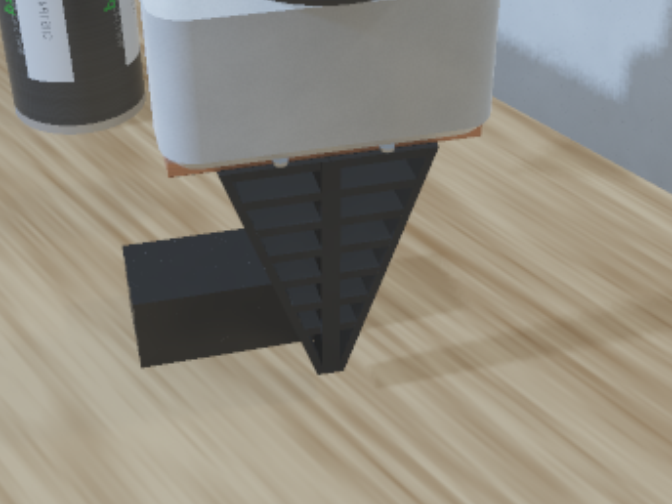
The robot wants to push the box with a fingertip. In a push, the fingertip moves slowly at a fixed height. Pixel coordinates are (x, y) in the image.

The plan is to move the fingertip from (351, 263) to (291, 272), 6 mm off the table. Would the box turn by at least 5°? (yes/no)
yes

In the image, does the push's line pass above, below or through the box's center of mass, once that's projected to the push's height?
Above it

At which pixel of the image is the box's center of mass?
(228, 291)

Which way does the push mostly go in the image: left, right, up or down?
left
